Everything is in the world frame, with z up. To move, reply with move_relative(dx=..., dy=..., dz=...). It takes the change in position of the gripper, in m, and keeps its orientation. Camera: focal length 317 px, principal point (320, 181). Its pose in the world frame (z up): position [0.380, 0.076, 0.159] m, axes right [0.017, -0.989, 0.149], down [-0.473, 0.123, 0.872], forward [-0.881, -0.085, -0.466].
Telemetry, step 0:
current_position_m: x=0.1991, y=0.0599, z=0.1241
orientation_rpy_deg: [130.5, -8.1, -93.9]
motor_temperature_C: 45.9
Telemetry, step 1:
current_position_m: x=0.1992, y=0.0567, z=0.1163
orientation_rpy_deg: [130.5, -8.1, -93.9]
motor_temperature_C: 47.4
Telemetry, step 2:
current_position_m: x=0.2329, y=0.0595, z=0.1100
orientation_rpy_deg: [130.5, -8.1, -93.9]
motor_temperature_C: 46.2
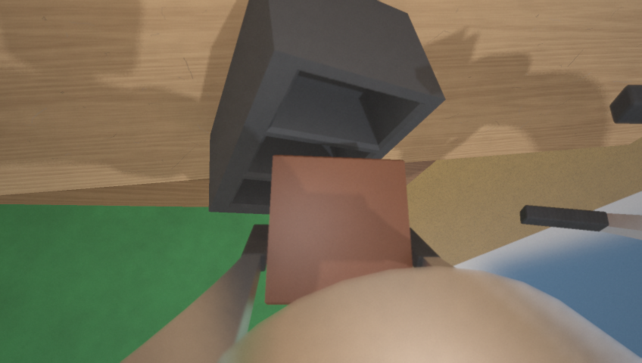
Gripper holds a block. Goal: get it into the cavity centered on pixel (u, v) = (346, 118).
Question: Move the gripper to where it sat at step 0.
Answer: move_relative(dx=-0.0338, dy=0.0004, dz=0.0141)
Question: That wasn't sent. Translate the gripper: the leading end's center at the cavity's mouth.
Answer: move_relative(dx=0.0160, dy=-0.0076, dz=-0.0173)
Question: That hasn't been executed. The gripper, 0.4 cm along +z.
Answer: move_relative(dx=0.0000, dy=0.0000, dz=0.0040)
